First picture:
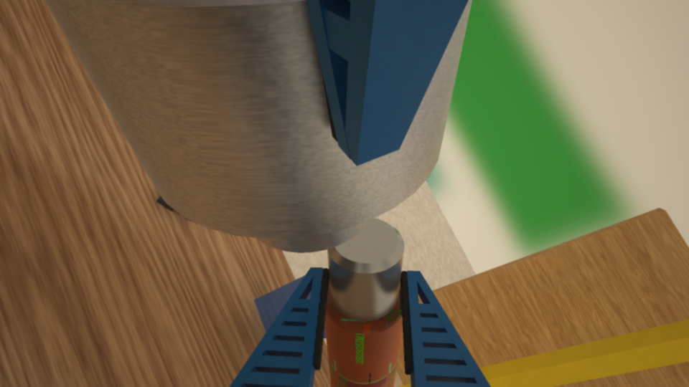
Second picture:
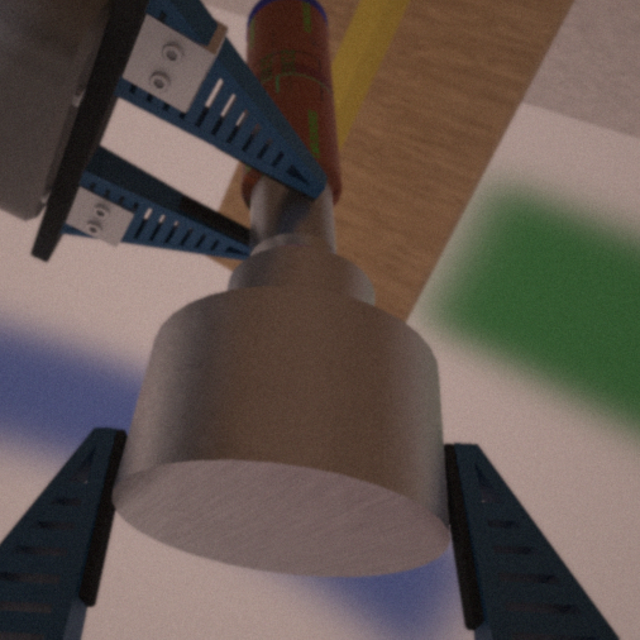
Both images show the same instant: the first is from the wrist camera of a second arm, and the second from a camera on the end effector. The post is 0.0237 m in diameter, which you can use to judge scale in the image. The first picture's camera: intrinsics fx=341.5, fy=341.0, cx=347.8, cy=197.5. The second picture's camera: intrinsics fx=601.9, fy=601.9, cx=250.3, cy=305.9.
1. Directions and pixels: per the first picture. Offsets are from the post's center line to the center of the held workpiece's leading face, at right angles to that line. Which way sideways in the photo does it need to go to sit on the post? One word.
right

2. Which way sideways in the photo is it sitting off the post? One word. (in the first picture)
left

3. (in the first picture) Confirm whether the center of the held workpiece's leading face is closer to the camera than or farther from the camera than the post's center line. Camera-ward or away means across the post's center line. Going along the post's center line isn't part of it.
closer

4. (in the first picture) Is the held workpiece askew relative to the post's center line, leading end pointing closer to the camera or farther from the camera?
farther
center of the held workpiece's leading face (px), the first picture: (309, 199)
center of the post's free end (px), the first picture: (365, 238)
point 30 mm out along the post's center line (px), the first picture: (367, 152)
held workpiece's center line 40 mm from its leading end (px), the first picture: (284, 33)
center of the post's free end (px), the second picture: (293, 267)
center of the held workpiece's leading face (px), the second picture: (300, 295)
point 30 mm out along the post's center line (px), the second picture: (295, 367)
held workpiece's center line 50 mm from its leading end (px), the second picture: (277, 515)
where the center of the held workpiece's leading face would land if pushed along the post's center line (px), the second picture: (298, 228)
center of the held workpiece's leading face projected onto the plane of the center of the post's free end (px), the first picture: (315, 254)

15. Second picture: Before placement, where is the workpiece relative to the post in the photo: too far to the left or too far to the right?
It's too far to the right.

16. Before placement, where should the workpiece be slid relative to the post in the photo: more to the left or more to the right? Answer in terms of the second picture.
It should be slid more to the left.
